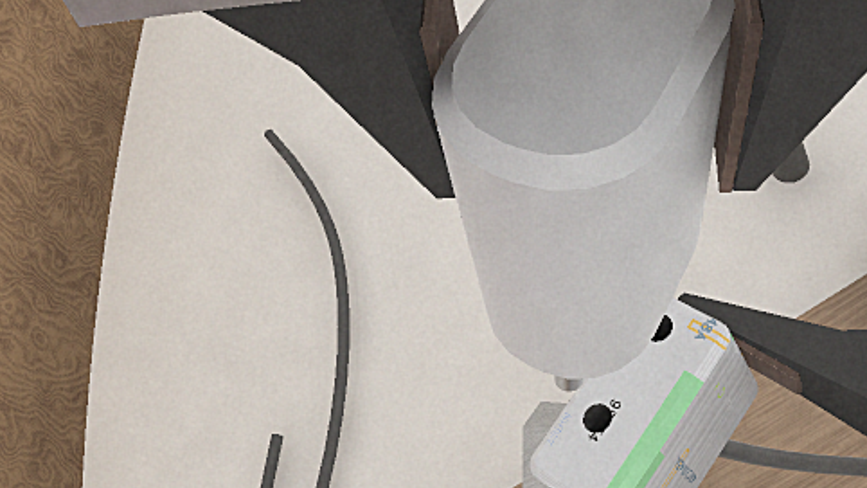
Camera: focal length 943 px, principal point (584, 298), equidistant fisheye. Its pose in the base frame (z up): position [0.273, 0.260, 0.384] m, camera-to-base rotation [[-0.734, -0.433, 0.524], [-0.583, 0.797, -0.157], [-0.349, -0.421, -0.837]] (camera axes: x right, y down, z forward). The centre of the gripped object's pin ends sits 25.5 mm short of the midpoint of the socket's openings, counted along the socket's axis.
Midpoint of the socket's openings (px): (628, 372)
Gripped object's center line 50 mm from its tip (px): (590, 116)
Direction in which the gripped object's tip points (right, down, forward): [0.02, 0.44, 0.90]
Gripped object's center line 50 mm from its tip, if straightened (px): (438, 136)
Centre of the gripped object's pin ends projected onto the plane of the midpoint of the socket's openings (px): (646, 382)
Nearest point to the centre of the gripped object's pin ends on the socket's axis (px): (576, 313)
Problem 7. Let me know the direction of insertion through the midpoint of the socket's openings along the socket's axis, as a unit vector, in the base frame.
[0.01, 0.00, -1.00]
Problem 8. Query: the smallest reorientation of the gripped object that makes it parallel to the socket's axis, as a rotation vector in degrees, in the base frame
[-12, 15, 0]
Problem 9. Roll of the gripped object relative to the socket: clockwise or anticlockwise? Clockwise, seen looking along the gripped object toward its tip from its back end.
Anticlockwise
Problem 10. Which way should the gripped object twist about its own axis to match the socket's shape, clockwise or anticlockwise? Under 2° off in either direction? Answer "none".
Clockwise
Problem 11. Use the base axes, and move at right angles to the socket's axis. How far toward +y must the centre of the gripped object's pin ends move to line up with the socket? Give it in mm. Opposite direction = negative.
0.2
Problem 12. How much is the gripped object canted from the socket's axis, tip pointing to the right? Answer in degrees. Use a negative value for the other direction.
-19
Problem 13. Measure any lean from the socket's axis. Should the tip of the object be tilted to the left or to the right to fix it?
The tip should be tilted to the right.
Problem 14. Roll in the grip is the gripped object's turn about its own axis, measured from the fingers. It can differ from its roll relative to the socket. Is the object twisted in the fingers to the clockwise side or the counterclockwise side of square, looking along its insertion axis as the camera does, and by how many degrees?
the clockwise side, 26 degrees
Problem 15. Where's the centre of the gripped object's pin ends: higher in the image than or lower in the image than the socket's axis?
Lower
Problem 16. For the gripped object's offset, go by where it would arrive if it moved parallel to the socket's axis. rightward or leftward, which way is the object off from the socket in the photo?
rightward
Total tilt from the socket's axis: 19°
